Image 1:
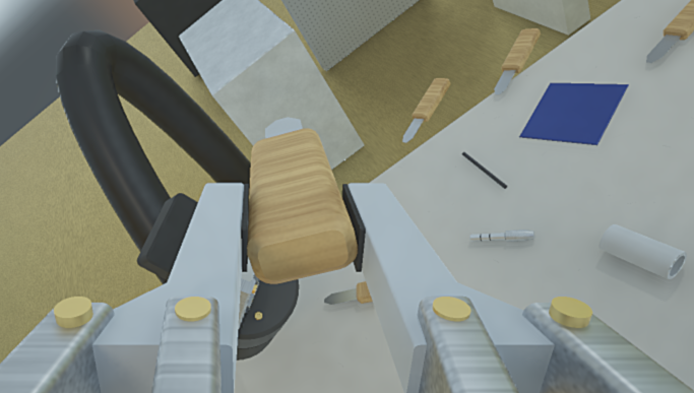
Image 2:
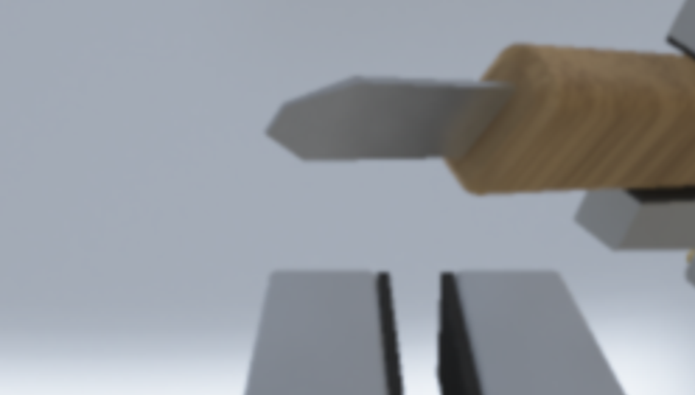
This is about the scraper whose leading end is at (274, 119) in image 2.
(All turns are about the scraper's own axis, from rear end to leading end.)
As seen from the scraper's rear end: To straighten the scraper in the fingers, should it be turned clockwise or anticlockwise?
Clockwise
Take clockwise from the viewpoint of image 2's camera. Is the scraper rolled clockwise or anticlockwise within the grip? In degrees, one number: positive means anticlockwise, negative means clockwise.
-15
